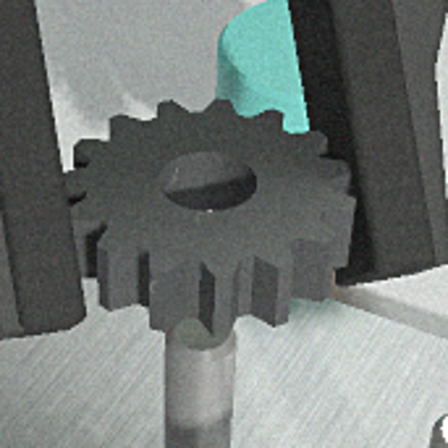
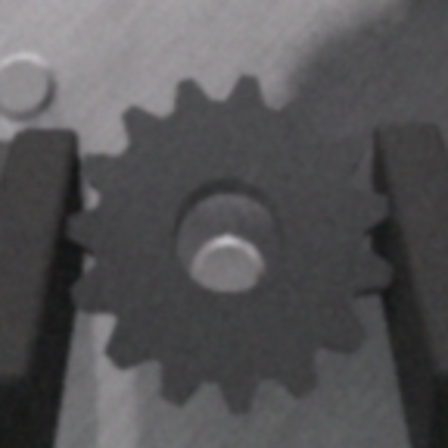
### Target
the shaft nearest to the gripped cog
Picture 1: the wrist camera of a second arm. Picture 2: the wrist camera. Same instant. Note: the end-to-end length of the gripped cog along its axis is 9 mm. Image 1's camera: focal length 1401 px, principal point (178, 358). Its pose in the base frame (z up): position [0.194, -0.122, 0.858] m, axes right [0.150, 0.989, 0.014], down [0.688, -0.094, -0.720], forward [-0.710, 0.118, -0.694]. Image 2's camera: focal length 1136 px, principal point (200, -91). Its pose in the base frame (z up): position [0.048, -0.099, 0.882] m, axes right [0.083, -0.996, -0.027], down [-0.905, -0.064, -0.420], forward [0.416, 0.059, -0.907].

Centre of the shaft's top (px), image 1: (201, 331)
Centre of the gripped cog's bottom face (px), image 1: (205, 239)
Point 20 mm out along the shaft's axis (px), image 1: (205, 206)
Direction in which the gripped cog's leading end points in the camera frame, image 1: [-0.02, 0.72, 0.69]
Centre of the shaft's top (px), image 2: (228, 274)
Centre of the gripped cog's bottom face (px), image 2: (228, 246)
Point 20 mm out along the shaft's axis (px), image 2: (227, 250)
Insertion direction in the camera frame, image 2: [0.03, 0.42, 0.91]
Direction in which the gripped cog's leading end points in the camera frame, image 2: [0.03, 0.42, 0.91]
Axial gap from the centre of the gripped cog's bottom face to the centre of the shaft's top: 15.8 mm
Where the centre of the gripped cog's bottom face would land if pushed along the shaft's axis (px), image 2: (229, 265)
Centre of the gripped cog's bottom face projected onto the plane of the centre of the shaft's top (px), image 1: (202, 337)
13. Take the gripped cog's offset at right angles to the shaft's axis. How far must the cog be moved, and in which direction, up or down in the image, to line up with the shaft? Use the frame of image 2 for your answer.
1.0 mm down
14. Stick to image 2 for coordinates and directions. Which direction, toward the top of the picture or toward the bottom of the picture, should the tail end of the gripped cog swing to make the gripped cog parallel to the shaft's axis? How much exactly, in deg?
Up, 0.1°
